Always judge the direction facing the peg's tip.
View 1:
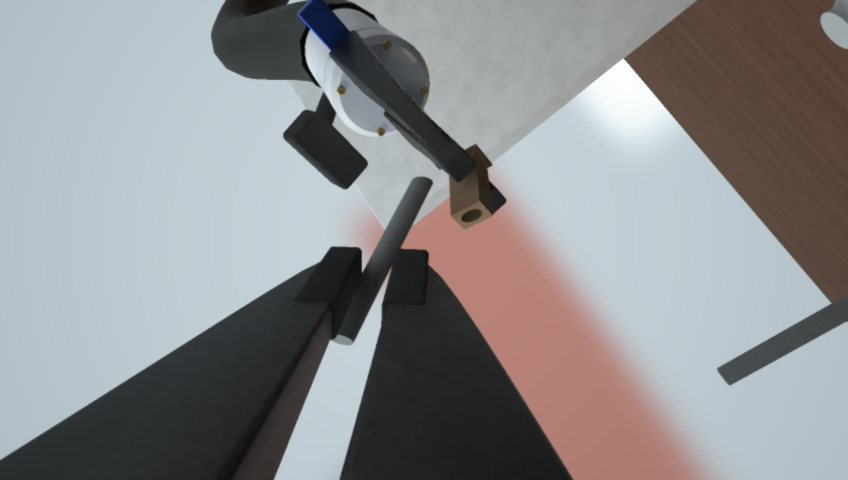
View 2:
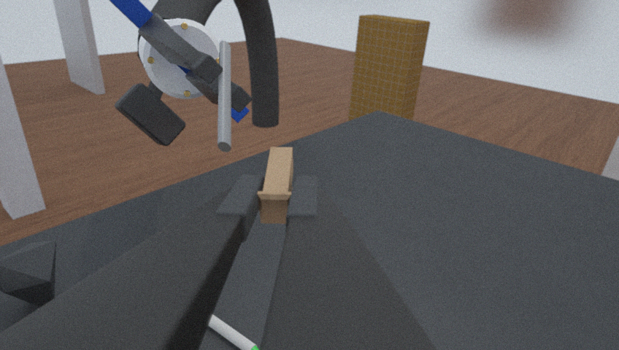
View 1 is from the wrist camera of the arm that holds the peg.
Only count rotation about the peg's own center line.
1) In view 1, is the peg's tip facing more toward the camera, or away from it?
Away
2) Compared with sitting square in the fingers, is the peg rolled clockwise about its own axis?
Yes
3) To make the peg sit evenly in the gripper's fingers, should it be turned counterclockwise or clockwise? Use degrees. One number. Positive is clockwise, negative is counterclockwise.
-27.3
